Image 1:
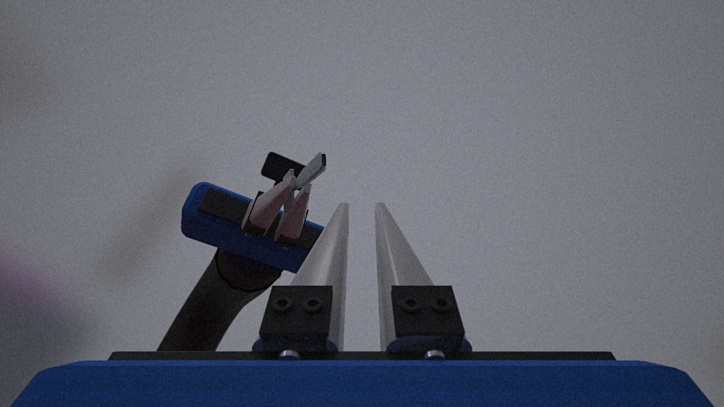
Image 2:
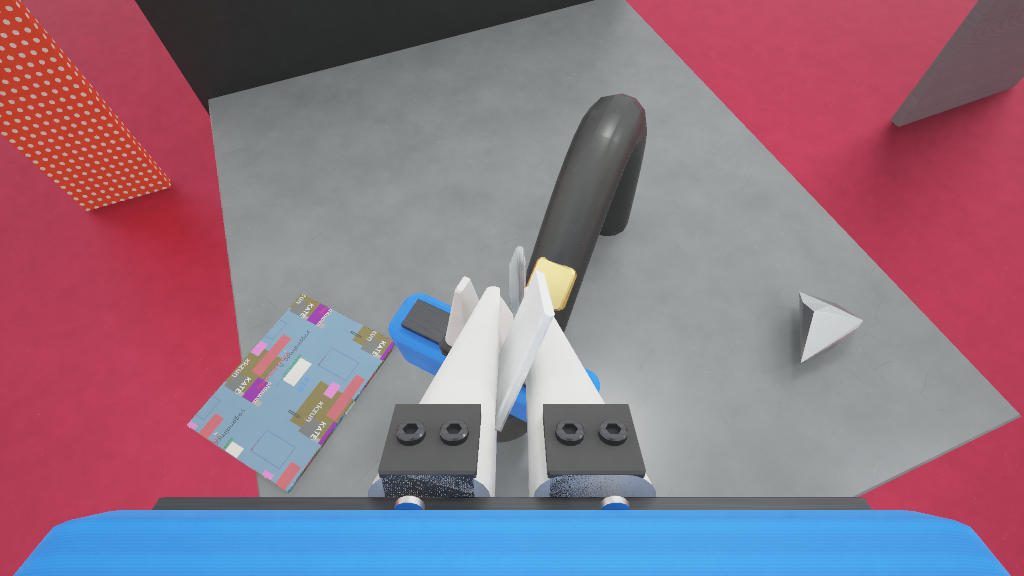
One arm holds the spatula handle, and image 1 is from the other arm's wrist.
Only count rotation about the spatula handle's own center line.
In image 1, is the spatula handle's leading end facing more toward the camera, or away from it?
toward
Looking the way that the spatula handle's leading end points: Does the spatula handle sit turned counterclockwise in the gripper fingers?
no
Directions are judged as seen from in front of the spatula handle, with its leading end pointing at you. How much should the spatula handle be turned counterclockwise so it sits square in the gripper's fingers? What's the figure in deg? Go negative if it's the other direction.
-23
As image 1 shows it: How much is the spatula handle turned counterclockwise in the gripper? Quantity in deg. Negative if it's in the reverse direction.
23
